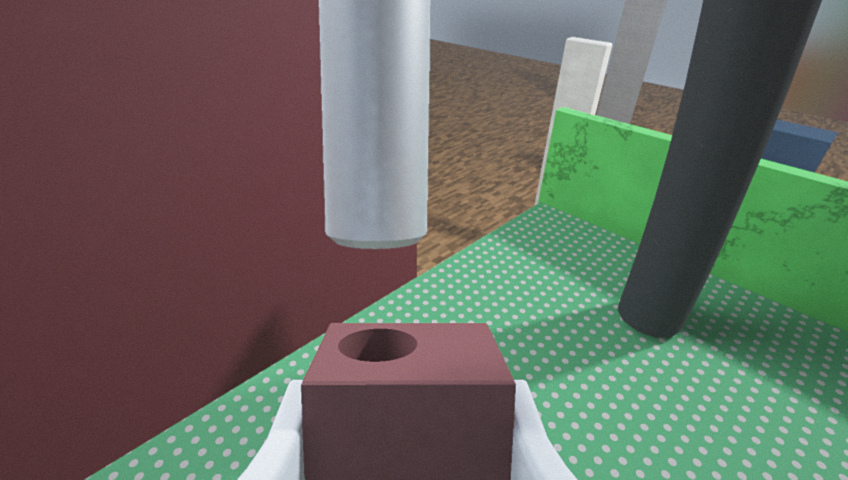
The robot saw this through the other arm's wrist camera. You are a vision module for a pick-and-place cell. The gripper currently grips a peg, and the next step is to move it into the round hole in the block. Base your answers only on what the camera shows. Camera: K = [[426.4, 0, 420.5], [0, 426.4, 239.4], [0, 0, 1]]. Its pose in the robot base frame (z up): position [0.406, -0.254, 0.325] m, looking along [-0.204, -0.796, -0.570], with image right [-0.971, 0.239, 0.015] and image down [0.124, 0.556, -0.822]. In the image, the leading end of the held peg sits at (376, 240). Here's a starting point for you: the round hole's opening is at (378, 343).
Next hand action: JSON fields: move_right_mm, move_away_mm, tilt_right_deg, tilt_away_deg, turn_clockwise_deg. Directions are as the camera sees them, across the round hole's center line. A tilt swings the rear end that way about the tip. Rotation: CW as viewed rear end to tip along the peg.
{"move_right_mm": 0.1, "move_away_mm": 20.6, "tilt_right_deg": 0, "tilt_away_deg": 0, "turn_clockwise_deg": 0}
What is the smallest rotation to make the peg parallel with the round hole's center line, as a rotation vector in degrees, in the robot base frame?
[0, 0, 0]
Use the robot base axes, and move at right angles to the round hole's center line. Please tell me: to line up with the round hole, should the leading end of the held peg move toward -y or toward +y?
-y
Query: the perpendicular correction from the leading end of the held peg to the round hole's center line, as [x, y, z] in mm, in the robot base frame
[-2.6, -18.6, -8.4]
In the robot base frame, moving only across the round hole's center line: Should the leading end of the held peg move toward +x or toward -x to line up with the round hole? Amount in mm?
3 mm -x
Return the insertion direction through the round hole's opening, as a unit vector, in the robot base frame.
[0.10, 0.40, -0.91]
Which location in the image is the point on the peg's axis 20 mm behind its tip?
(376, 122)
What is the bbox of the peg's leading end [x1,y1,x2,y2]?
[335, 233, 417, 248]
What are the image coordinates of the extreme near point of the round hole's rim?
(378, 361)
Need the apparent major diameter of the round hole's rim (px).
79
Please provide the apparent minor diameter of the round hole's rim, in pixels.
33
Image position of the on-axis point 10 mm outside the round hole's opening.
(377, 303)
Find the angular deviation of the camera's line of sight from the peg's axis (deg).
79
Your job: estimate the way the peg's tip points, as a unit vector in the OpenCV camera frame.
[-0.01, 0.98, 0.18]
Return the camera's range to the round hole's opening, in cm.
10.4 cm
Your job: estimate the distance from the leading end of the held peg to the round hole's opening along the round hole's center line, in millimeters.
29
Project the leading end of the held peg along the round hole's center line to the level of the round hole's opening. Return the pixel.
(377, 389)
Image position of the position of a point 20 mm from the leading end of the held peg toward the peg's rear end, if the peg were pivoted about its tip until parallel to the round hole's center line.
(376, 122)
